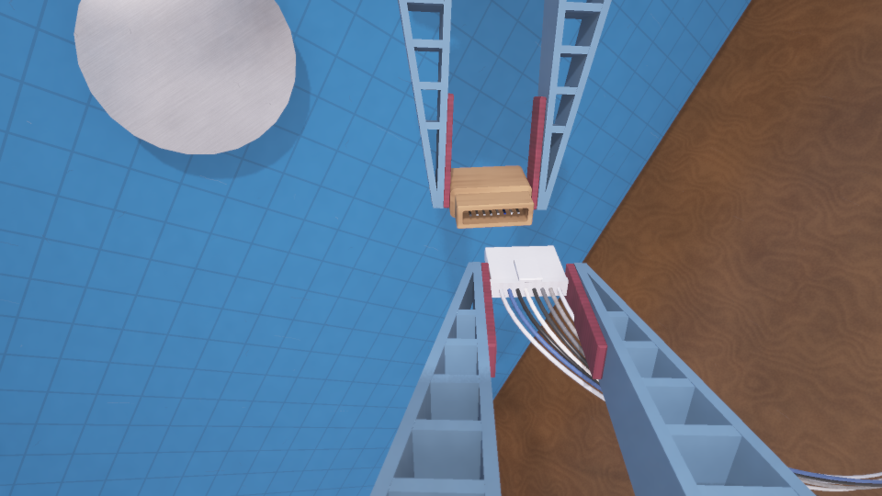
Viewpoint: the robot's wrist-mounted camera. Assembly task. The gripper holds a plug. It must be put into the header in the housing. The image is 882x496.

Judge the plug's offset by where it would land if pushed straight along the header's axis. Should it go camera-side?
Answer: Yes.
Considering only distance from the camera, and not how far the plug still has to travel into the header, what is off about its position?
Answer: It is too far from the camera
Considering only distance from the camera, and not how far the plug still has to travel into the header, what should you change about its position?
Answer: Move it closer to the camera
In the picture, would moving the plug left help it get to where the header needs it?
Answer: Yes
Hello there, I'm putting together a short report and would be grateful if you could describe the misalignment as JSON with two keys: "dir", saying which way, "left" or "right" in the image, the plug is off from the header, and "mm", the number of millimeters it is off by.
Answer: {"dir": "right", "mm": 3.6}
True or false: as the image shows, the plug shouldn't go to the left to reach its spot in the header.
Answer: False
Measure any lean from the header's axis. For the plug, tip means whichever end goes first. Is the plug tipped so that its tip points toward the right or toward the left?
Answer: Its tip points toward the right.
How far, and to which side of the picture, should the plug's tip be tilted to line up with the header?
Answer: 2° to the left
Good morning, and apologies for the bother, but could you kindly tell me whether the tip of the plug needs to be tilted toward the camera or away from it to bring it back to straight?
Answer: Toward
